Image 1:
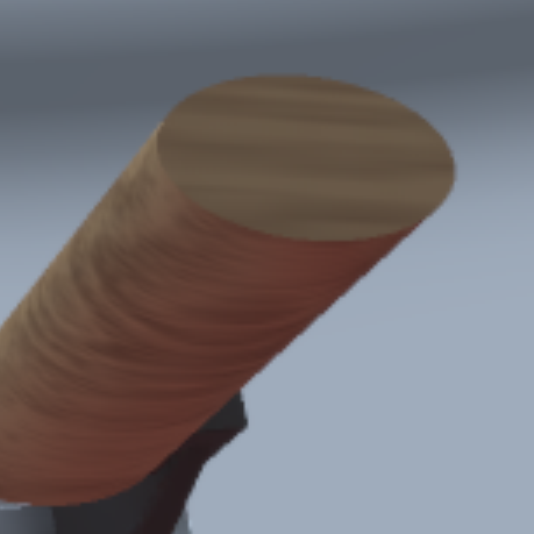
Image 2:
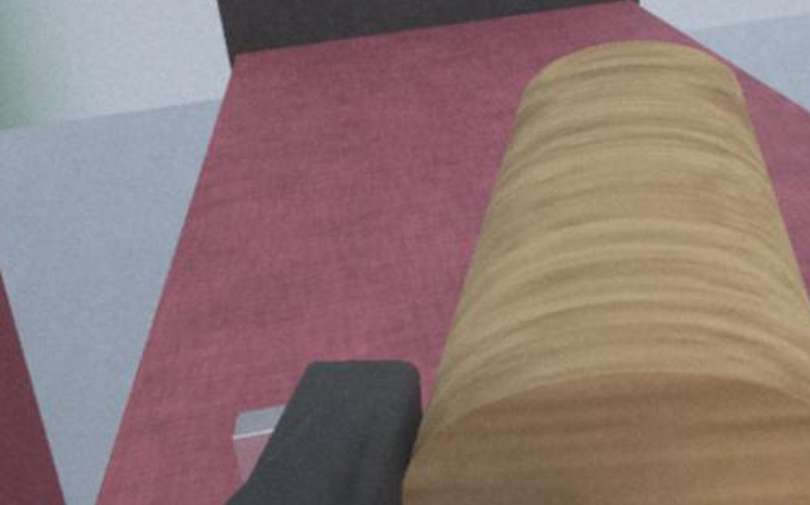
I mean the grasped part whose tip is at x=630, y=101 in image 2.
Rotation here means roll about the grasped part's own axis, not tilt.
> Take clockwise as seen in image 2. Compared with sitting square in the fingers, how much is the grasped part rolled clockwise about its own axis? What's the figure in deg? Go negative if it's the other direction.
-5
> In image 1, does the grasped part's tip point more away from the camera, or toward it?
Toward
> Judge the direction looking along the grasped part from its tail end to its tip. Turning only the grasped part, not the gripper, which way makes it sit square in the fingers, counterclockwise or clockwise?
Clockwise
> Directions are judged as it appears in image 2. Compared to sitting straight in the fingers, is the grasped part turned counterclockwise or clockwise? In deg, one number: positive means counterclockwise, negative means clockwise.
5
